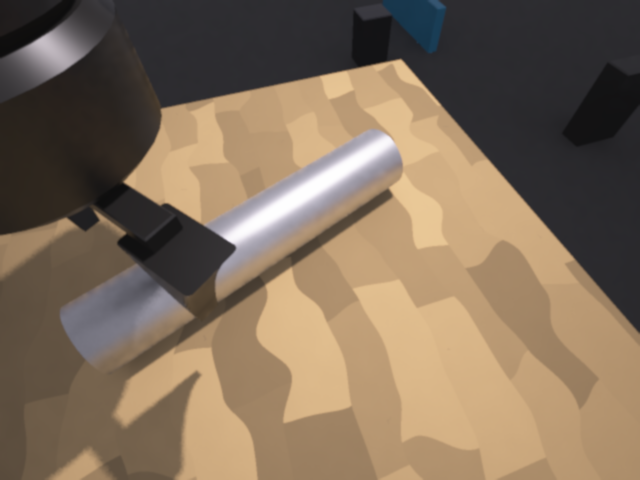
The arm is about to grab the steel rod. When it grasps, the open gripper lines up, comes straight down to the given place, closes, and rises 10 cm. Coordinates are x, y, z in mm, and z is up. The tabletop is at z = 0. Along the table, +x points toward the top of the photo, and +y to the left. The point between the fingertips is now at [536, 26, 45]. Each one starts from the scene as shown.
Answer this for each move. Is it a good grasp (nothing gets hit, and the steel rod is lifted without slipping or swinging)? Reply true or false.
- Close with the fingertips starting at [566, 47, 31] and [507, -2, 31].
false
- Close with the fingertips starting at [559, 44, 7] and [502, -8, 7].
false
